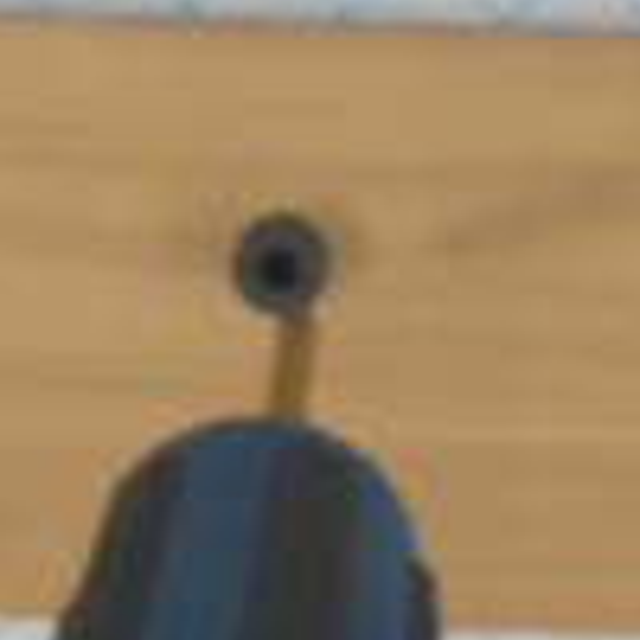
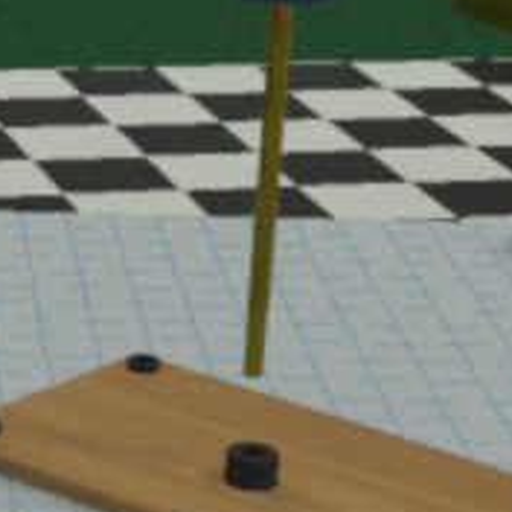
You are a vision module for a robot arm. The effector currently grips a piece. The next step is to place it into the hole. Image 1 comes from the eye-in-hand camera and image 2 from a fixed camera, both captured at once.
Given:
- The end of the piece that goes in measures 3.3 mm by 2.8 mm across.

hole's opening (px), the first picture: (278, 270)
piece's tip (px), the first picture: (300, 324)
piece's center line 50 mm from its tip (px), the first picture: (266, 523)
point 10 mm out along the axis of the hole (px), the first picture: (270, 294)
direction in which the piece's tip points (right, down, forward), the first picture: [-0.01, -0.37, 0.93]
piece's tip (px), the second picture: (252, 374)
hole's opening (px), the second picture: (252, 450)
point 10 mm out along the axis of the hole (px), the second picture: (257, 386)
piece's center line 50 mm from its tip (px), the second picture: (279, 40)
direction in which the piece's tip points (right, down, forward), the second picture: [-0.06, 0.98, 0.21]
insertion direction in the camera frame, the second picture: [-0.04, 0.97, 0.25]
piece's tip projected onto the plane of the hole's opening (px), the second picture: (248, 442)
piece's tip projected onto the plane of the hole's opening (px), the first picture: (307, 298)

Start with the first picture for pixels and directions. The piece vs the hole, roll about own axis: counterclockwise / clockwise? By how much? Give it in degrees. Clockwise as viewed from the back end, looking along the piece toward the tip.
Unclear from this view: probably between 24 deg clockwise and 13 deg counterclockwise. A closer look or another angle would help.

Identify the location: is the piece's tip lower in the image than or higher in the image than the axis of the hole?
lower

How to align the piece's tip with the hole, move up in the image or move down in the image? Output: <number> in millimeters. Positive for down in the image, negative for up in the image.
-2.2

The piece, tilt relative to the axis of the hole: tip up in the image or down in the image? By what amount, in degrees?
up, 3 deg

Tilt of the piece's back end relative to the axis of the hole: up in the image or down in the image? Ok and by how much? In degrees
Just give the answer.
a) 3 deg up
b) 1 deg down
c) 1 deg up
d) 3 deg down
d

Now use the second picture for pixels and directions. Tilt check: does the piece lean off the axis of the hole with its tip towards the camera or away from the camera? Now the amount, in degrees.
towards, 3 deg

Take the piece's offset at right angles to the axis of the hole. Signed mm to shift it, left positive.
-0.7 mm
